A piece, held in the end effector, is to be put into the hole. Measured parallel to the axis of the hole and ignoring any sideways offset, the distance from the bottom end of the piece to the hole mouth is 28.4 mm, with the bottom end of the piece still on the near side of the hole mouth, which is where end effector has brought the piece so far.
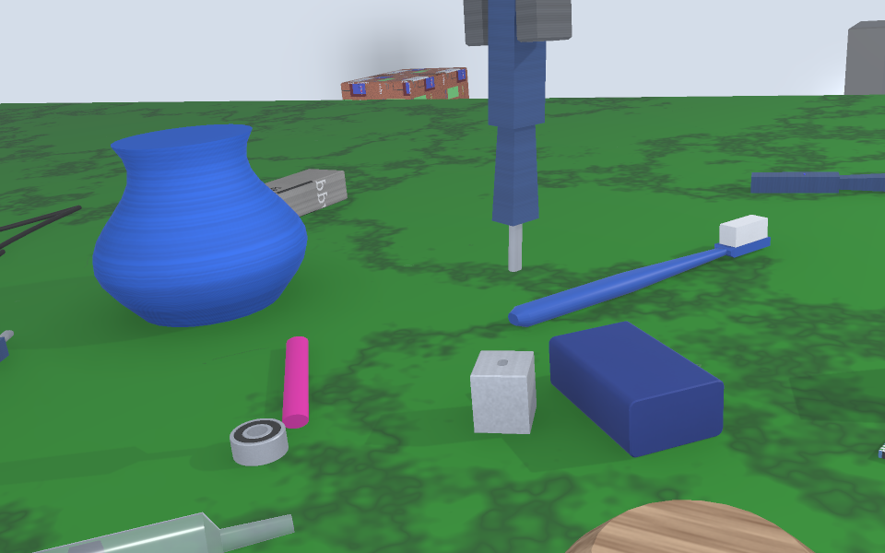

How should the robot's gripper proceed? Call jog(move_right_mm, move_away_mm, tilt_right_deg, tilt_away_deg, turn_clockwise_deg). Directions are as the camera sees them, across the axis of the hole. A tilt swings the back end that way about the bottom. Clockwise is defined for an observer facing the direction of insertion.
jog(-5.3, -0.5, -4, 2, -35)
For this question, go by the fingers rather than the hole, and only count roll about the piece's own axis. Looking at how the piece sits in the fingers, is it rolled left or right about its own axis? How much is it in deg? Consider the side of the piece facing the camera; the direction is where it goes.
Hard to tell from this view: somewhere between 27° left and 5° right. A closer look or another angle would help.
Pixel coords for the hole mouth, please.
(502, 362)
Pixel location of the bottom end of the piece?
(515, 269)
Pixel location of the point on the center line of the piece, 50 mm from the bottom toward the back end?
(516, 91)
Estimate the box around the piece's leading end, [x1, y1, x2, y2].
[508, 267, 521, 271]
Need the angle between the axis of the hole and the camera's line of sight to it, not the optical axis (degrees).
65°
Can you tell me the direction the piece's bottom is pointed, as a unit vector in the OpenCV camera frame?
[0.02, 0.94, 0.35]
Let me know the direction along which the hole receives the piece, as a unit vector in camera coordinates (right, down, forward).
[0.08, 0.94, 0.32]
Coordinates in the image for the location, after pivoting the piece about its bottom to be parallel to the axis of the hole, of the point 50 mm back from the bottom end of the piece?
(504, 91)
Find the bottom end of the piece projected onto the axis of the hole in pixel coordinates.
(496, 271)
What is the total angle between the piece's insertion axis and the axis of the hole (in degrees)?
4°
